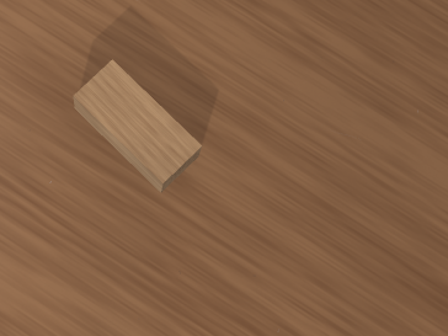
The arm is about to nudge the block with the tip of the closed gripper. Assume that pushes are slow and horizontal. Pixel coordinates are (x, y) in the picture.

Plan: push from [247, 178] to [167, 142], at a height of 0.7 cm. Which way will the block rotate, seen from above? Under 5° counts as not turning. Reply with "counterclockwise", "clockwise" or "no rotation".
no rotation
